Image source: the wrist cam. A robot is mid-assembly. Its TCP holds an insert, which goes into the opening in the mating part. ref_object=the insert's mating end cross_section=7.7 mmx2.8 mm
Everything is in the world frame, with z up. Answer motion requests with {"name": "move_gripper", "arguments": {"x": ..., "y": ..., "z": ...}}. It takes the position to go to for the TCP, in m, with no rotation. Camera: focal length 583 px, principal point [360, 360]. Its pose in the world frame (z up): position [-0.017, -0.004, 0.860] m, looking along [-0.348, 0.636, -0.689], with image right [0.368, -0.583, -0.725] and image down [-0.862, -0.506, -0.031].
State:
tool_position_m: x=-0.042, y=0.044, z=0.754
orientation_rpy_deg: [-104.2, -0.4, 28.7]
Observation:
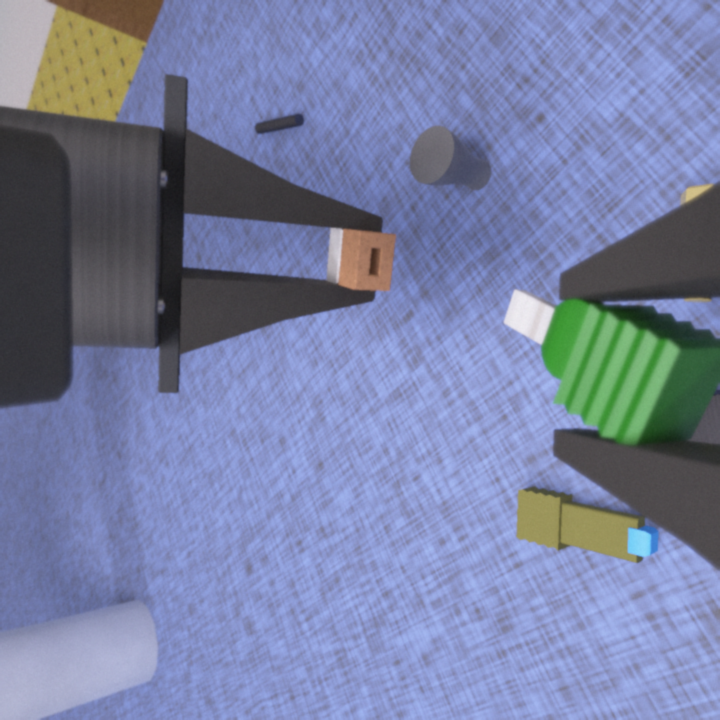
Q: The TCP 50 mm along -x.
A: {"name": "move_gripper", "arguments": {"x": -0.092, "y": 0.044, "z": 0.754}}
